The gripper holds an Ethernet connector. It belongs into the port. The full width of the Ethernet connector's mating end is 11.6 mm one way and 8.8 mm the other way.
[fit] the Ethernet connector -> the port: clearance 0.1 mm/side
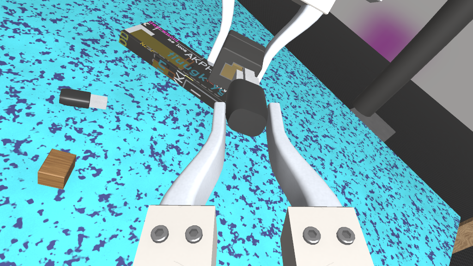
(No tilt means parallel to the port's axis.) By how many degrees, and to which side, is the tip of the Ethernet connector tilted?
7° to the left
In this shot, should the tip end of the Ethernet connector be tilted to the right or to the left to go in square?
It should be tilted to the right.
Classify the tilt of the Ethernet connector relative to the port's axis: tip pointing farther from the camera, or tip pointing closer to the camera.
Farther
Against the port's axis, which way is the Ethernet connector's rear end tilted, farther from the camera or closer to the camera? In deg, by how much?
Closer, 8 degrees
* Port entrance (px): [233, 74]
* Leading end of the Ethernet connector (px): [244, 79]
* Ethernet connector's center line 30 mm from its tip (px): [246, 110]
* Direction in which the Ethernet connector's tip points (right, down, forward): [0.00, -0.56, 0.83]
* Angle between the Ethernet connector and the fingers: 8 degrees
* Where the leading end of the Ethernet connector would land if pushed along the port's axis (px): [245, 76]
